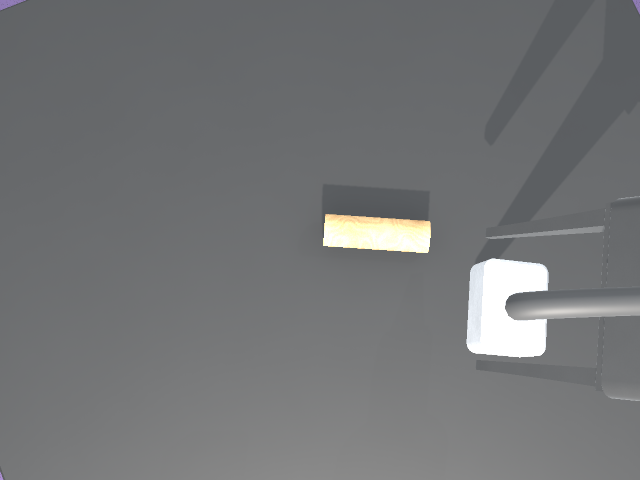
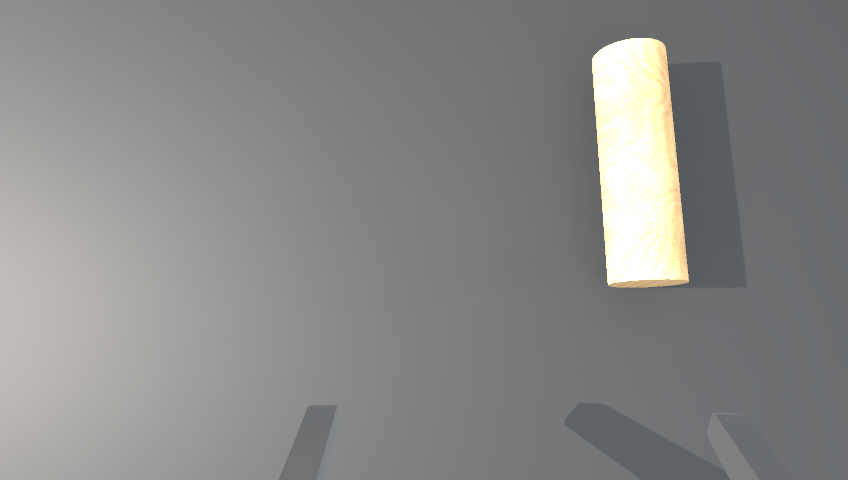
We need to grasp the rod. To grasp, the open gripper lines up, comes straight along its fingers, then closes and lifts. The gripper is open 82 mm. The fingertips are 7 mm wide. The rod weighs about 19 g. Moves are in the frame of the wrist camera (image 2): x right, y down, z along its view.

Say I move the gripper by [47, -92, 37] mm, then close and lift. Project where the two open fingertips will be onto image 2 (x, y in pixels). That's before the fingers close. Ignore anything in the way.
[520, 59] and [809, 58]

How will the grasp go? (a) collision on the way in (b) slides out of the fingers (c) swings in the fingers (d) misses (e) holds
d

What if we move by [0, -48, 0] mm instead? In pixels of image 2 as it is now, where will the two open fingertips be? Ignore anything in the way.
[339, 202] and [710, 205]

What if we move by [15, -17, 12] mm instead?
[407, 331] and [746, 336]
